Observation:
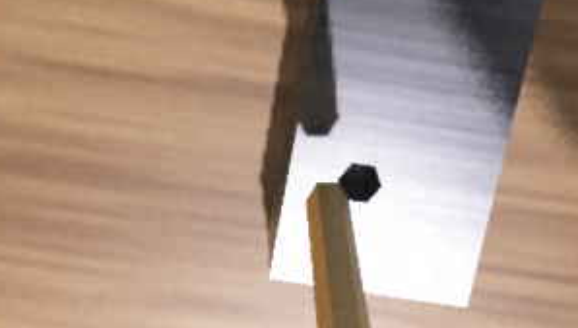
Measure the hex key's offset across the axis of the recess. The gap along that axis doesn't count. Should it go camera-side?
No.
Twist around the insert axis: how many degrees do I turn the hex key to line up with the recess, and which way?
9°, clockwise
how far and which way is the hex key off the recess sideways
4 mm left
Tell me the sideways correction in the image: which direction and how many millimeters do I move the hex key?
Right, 4 mm
